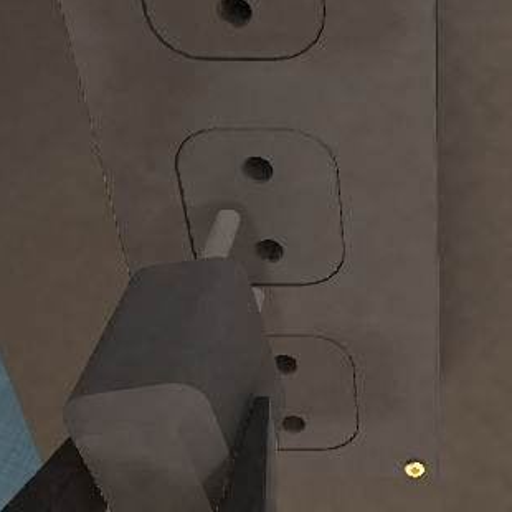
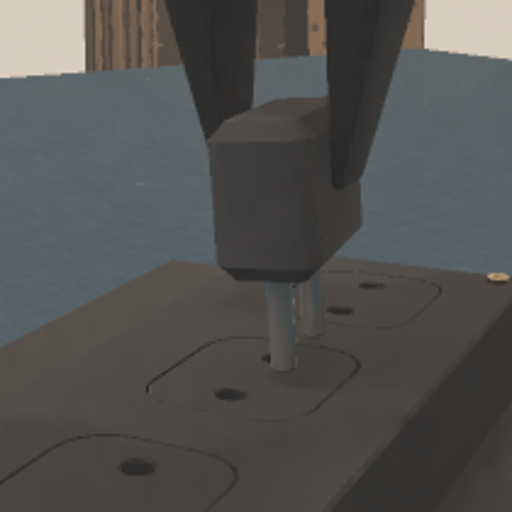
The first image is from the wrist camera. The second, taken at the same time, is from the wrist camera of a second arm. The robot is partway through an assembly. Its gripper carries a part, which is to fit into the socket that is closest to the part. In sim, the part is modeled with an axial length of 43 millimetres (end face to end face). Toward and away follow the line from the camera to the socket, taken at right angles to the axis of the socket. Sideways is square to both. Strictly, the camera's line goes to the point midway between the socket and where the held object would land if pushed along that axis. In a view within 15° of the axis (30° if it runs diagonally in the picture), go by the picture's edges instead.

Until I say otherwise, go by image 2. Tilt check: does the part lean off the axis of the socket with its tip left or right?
Right
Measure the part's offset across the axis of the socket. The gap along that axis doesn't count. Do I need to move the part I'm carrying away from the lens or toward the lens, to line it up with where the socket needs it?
I need to move it toward the lens.
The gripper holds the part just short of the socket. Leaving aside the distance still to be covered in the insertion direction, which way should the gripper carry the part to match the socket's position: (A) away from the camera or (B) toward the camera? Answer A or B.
B
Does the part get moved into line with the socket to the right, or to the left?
left
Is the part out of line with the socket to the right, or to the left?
right
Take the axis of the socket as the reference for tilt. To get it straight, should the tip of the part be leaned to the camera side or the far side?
Lean it 2° to the far side.
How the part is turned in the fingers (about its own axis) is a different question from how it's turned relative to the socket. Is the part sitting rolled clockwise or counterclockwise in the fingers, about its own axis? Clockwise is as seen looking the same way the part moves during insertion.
Counterclockwise
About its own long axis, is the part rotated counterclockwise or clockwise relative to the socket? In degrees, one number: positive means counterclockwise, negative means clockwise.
7
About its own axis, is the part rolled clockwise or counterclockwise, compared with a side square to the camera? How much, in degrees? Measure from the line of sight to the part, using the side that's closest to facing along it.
Clockwise, 17 degrees
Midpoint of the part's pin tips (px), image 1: (241, 256)
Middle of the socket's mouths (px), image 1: (262, 211)
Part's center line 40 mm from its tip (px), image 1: (168, 484)
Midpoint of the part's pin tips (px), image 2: (299, 351)
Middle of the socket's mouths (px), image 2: (255, 375)
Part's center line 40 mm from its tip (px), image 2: (285, 124)
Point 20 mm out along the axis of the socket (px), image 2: (255, 261)
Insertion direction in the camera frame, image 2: [0.02, 0.98, 0.19]
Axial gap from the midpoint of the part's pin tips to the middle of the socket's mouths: 2.2 mm
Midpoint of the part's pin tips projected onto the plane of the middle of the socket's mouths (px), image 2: (299, 363)
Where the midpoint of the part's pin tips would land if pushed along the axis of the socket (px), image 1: (244, 247)
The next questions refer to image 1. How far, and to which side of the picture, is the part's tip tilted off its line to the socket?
4° to the left
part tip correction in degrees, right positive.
4
